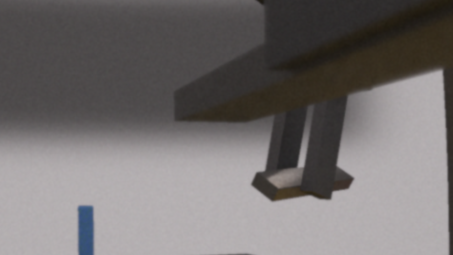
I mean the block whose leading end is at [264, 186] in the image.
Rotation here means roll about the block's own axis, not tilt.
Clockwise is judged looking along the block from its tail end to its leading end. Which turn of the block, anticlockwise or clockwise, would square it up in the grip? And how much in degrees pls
Clockwise, 31.0 degrees
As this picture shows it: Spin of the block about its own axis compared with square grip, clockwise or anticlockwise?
Clockwise
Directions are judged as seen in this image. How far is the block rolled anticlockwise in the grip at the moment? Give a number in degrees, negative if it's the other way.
-31.0
